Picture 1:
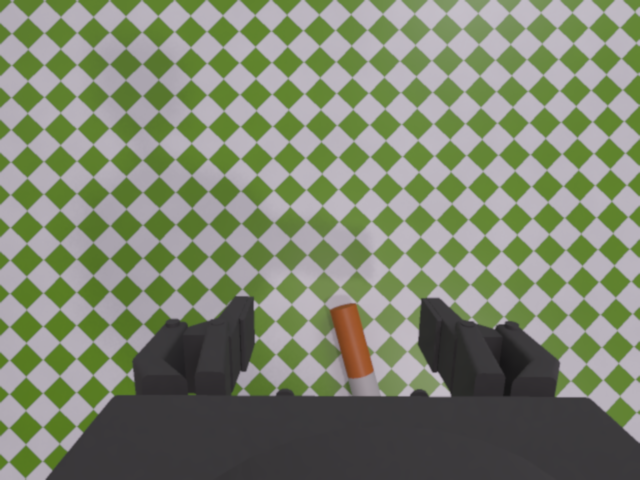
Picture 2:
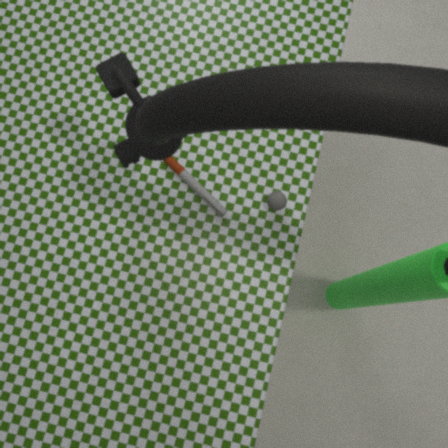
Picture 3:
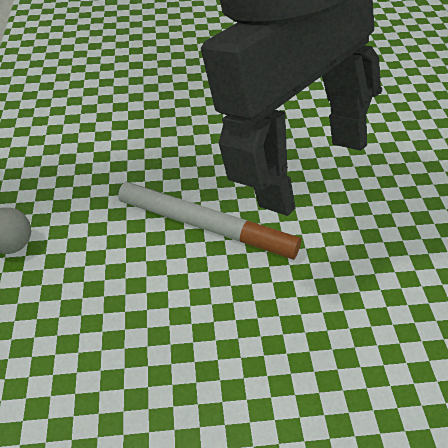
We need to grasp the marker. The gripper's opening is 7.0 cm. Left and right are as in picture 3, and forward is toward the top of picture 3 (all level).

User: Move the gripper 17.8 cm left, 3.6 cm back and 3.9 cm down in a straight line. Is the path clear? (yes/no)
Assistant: yes
